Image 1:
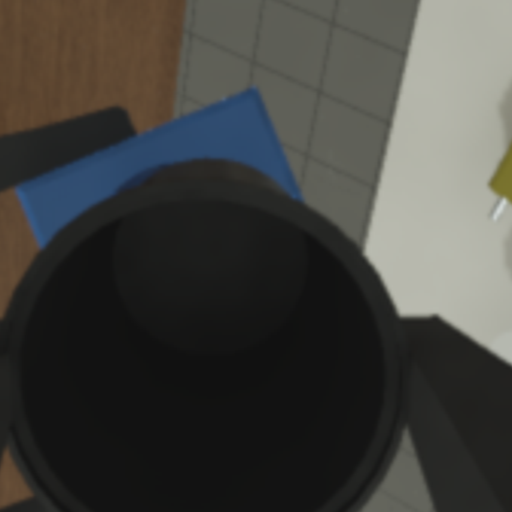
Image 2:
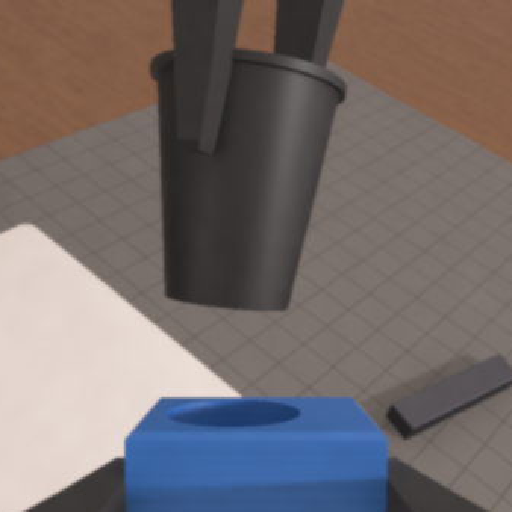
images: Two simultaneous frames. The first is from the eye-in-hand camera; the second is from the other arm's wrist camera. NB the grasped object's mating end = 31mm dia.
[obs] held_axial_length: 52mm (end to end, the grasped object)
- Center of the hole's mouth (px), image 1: (185, 258)
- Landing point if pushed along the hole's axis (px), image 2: (227, 408)
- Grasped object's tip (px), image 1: (209, 259)

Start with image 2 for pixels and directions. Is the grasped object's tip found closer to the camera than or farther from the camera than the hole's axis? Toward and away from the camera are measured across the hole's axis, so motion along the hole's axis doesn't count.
Farther

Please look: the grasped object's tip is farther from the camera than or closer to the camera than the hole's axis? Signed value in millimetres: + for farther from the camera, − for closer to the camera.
+5.3
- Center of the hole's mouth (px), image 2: (233, 412)
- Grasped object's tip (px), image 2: (226, 301)

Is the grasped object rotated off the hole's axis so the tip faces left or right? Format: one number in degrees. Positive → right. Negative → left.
-6
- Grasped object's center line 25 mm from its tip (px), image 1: (206, 309)
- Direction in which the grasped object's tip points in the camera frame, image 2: [-0.11, 0.97, 0.22]
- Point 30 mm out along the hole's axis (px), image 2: (232, 290)
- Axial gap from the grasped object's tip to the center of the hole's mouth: 27.2 mm
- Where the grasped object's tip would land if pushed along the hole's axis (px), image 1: (209, 238)
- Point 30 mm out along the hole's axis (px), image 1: (181, 285)

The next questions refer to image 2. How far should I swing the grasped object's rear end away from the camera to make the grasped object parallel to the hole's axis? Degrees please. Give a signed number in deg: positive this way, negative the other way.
+4

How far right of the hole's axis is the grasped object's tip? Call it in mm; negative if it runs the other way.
-1.5
